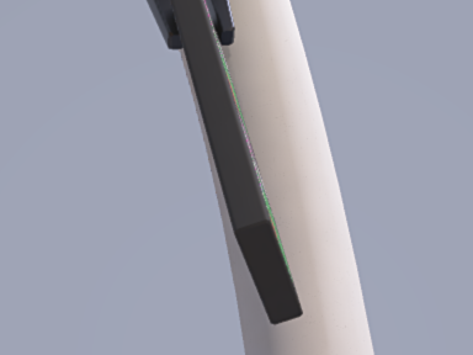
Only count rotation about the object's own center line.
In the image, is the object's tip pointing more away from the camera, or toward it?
Toward
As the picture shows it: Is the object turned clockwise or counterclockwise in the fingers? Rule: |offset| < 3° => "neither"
Counterclockwise
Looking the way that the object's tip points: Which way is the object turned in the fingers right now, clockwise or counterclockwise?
Clockwise
